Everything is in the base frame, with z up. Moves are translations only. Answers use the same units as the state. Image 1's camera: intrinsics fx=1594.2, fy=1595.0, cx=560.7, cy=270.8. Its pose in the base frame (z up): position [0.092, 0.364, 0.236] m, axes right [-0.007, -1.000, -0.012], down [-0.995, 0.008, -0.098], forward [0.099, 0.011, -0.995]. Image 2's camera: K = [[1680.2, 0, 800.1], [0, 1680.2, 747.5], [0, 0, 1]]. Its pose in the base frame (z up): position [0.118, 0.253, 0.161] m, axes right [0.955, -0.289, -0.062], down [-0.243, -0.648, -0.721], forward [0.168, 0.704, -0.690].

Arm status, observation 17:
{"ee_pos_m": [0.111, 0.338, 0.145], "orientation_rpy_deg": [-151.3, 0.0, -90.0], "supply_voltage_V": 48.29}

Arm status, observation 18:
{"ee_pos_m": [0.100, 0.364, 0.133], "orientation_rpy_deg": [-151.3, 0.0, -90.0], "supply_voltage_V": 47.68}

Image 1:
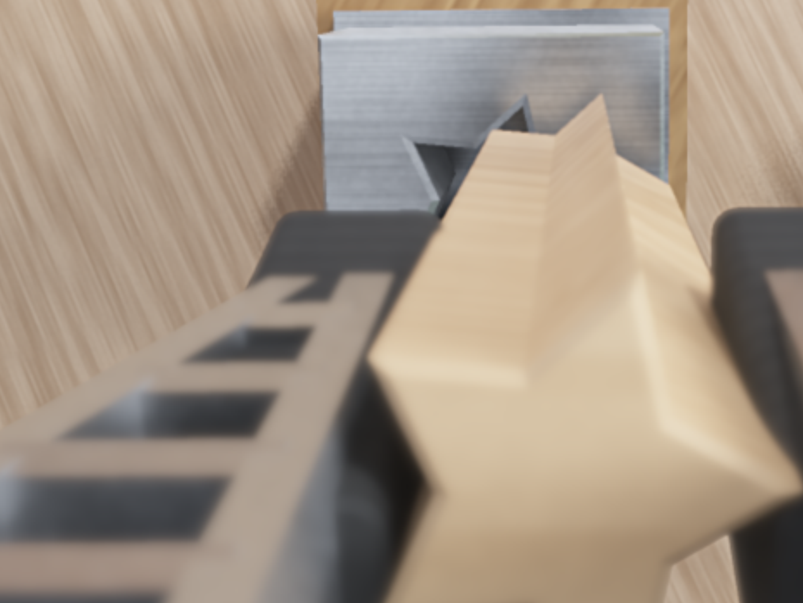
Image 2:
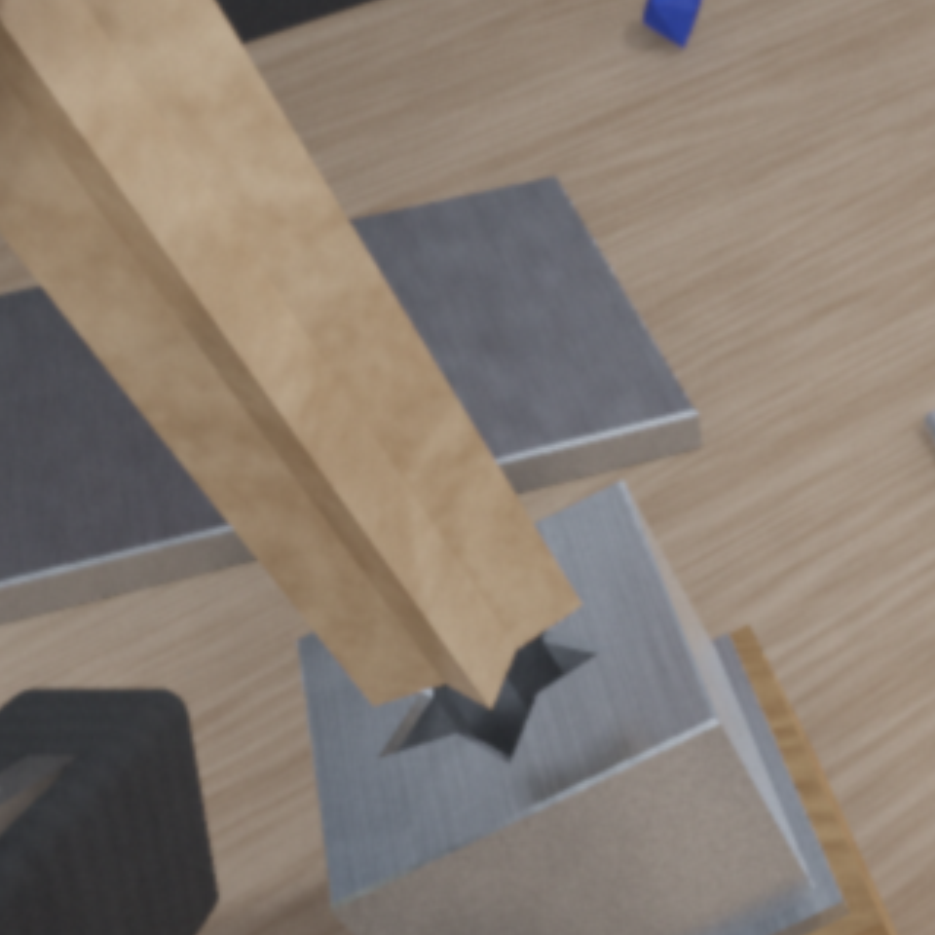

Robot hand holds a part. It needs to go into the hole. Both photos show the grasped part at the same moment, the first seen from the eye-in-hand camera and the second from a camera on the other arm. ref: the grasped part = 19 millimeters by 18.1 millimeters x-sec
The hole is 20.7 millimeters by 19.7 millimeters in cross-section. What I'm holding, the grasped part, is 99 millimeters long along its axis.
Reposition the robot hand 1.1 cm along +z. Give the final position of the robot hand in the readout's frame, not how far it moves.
[0.100, 0.364, 0.144]
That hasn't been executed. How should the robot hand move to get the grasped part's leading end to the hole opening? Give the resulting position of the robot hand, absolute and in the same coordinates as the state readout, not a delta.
[0.100, 0.373, 0.122]
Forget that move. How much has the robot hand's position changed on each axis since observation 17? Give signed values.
[-0.011, 0.026, -0.012]
